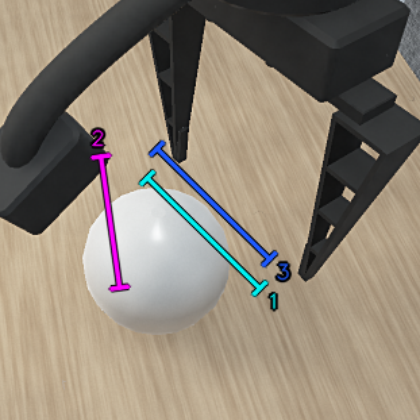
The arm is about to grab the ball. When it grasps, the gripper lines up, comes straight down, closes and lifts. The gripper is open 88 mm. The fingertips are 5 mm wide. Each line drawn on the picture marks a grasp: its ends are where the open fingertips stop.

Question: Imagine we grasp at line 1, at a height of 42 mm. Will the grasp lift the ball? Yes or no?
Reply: No
